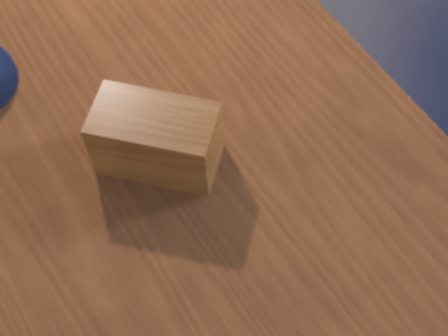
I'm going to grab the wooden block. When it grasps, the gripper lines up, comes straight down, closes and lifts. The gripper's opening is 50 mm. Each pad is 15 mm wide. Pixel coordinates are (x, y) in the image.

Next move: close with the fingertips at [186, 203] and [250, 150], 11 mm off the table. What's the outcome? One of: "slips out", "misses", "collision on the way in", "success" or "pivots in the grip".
slips out
